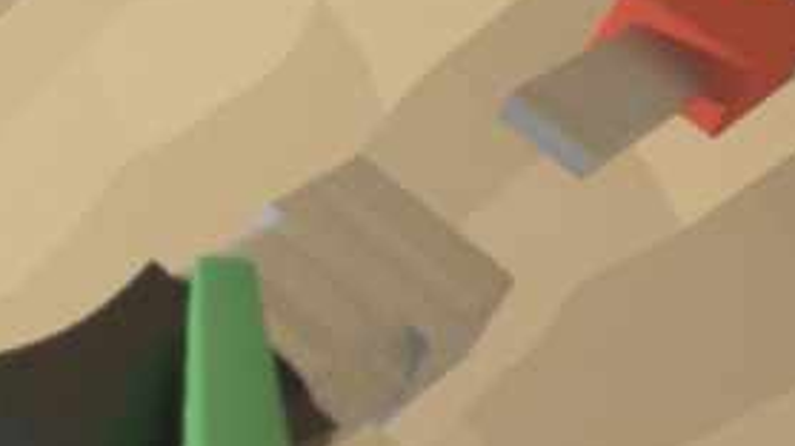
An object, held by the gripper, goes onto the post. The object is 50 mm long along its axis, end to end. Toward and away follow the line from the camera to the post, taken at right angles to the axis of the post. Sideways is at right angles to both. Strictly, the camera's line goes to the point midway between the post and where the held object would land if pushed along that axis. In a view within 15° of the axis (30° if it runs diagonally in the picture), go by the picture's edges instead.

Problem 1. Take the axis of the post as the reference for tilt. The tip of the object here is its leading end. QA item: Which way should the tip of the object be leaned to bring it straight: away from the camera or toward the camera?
The tip should be leaned 2° toward the camera.
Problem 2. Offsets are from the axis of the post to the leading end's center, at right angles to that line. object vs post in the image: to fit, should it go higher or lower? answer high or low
high
